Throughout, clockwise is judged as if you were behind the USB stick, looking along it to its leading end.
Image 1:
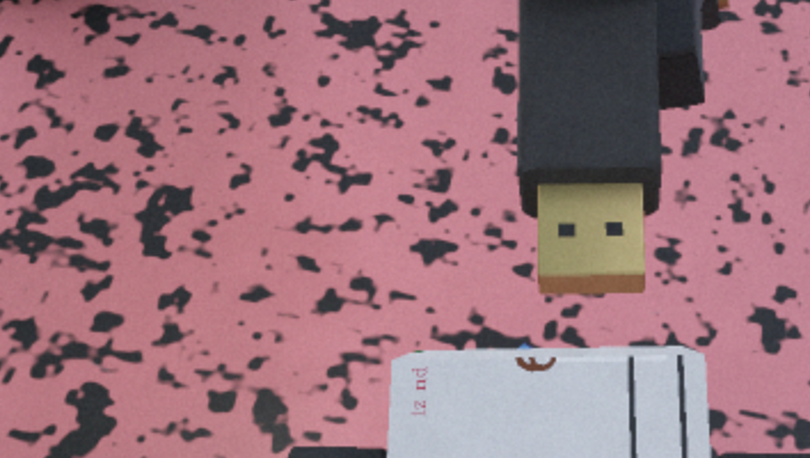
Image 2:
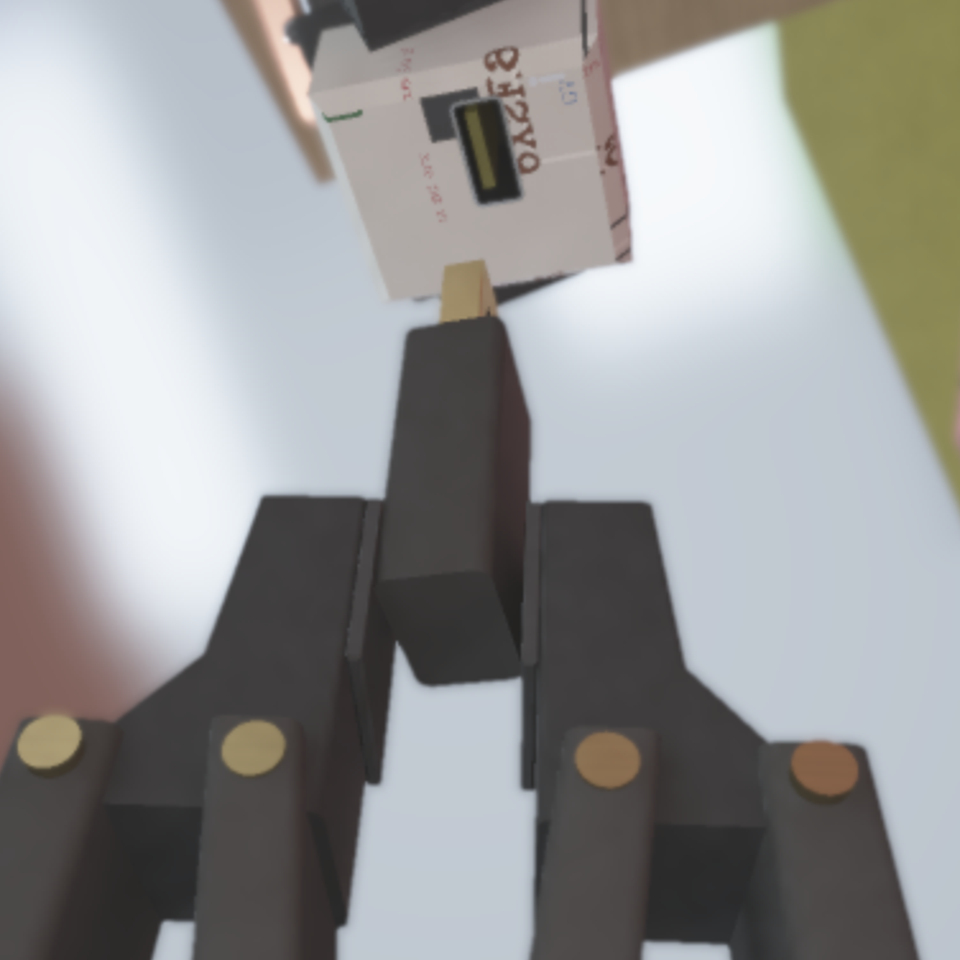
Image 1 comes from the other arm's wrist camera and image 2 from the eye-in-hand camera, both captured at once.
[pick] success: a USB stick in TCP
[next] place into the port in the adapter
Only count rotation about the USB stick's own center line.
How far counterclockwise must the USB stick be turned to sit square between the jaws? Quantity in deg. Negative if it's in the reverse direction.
-12
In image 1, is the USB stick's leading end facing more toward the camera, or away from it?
Toward
